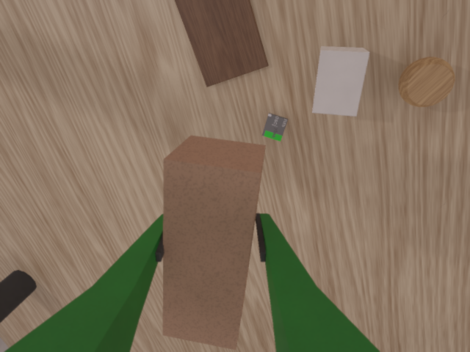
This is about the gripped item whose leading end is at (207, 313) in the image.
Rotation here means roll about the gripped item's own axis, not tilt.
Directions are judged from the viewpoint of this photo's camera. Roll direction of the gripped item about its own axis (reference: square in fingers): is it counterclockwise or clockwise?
clockwise
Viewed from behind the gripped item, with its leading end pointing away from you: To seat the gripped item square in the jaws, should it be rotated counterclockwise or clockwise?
counterclockwise
